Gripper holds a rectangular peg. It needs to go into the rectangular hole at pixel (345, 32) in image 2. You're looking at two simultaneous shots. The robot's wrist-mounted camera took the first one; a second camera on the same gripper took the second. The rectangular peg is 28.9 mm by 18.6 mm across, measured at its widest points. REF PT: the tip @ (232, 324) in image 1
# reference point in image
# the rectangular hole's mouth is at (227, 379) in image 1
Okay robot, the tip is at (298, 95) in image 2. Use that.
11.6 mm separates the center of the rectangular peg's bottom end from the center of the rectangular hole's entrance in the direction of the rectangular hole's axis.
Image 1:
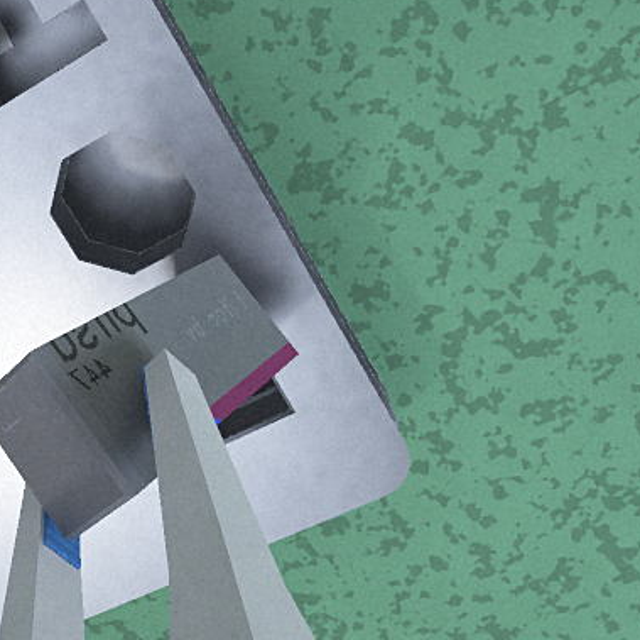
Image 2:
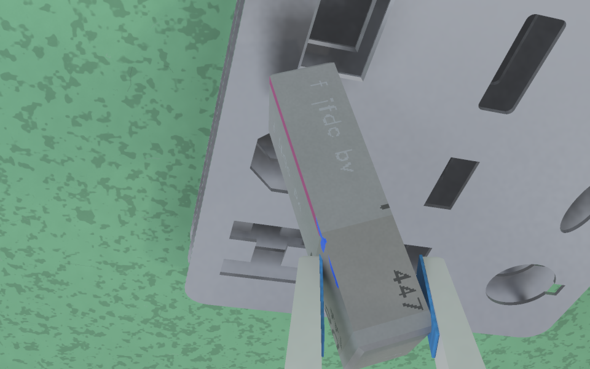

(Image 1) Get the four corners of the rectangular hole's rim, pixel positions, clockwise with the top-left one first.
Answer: (165, 348), (233, 314), (290, 411), (222, 441)
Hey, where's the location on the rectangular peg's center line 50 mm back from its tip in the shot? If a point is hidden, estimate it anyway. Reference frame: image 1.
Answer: (129, 394)
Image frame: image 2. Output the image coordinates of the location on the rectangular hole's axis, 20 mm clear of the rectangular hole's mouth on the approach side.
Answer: (352, 71)
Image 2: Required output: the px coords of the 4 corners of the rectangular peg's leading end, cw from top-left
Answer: (272, 74), (328, 62), (320, 113), (271, 124)
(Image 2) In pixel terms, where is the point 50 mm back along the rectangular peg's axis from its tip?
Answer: (351, 248)
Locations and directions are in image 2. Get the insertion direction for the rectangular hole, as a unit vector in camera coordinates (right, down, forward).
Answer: [-0.04, -0.71, 0.70]
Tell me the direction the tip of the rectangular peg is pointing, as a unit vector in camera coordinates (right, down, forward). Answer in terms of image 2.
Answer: [-0.28, -0.87, 0.40]
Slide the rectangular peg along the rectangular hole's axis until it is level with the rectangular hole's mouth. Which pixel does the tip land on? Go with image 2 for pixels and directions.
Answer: (296, 72)
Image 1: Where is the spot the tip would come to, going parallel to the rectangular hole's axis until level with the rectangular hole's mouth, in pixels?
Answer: (232, 306)
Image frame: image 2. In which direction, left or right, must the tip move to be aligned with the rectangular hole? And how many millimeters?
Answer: right, 16 mm
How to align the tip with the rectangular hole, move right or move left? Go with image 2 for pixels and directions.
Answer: right
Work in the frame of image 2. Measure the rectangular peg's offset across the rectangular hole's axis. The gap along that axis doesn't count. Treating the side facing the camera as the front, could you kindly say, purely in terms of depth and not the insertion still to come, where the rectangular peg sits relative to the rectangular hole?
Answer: Behind it
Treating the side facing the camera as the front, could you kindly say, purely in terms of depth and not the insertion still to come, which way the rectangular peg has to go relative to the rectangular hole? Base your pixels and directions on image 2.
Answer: Toward the front
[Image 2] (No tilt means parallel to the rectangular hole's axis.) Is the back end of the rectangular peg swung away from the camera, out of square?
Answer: Yes
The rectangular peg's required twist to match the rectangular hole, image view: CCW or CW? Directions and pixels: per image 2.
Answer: CW
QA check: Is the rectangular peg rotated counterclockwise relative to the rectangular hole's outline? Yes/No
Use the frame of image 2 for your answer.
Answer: Yes
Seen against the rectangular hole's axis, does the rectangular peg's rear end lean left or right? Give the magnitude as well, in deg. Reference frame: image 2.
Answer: right, 11°
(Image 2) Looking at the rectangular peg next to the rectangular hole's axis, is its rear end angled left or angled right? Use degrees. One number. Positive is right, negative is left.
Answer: +11
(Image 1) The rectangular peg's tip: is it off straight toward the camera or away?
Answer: Away, by 5°.
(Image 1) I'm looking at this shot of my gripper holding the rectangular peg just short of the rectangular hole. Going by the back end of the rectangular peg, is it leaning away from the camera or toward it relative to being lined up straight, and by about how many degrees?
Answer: Toward the camera, 5°
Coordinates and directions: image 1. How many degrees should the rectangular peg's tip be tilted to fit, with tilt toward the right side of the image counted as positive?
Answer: -24°
